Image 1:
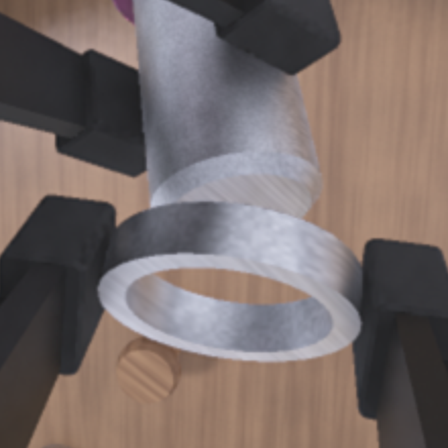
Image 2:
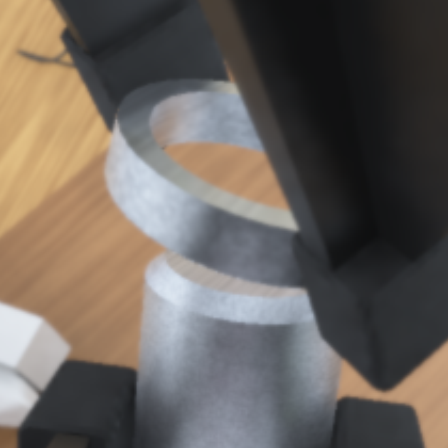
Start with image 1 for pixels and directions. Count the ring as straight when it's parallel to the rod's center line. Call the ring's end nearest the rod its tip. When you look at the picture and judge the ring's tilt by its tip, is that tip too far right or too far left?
The tip is too far right.
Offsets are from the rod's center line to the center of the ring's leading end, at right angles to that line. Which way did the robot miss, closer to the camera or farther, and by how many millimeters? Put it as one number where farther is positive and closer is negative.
-3 mm
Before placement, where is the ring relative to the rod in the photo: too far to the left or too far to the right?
It's too far to the left.
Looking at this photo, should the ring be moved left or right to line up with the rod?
It should be moved right.
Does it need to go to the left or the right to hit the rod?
right
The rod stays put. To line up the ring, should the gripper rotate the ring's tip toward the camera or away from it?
Rotate the tip 1.9° toward the camera.
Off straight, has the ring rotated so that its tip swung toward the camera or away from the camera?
Away from the camera
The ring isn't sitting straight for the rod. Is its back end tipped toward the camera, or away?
Toward
